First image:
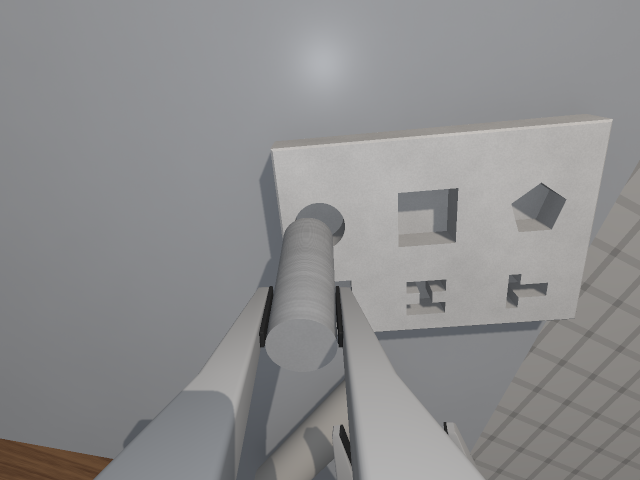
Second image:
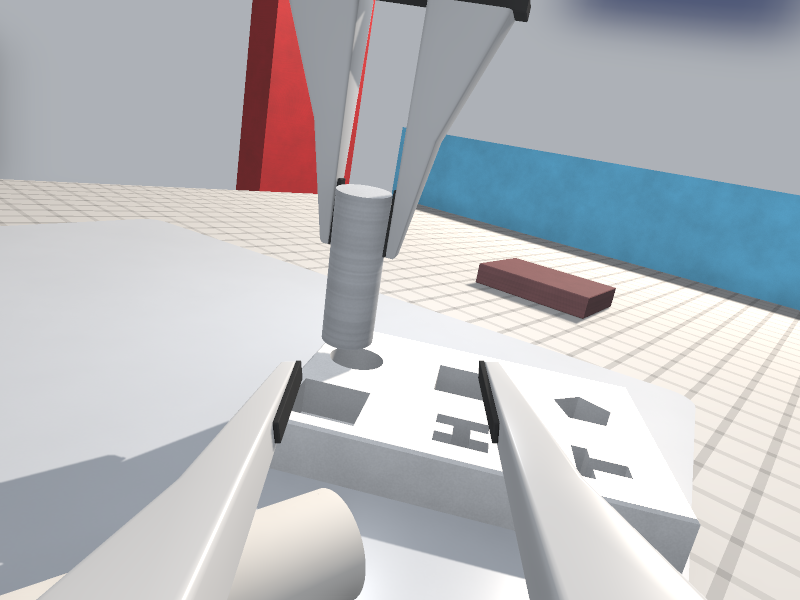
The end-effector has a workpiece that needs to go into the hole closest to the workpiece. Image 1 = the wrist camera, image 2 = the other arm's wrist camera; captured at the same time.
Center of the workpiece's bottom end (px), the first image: [308, 239]
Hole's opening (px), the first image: [319, 227]
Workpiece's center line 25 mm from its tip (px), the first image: [306, 269]
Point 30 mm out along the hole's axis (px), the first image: [319, 253]
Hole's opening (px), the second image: [356, 358]
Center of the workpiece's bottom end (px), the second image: [347, 337]
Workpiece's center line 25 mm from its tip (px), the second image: [353, 288]
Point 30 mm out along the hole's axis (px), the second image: [366, 298]
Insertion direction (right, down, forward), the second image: [-0.17, 0.95, 0.27]
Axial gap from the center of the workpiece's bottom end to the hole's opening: 9.9 mm
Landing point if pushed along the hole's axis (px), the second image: [344, 357]
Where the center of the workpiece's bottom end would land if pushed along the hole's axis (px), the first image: [308, 231]

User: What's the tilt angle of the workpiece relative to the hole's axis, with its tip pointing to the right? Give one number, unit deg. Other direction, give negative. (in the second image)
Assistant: 1.8

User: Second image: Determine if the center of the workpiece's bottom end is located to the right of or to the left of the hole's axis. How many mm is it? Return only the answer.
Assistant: 5.9 mm left

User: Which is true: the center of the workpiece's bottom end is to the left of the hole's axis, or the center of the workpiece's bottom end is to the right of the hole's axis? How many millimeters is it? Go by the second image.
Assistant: 5.9 mm left

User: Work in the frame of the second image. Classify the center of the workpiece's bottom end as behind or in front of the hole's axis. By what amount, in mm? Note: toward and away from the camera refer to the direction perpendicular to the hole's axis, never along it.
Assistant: 0.9 mm in front

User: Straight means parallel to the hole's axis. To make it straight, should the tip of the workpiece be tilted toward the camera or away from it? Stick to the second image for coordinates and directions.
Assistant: The tip should be tilted 6.1° toward the camera.

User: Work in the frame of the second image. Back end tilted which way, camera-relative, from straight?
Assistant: Toward the camera.

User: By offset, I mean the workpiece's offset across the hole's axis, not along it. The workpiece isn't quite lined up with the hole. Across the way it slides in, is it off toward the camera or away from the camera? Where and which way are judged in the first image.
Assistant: away

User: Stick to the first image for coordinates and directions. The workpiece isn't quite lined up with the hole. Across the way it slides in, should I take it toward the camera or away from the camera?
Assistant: toward
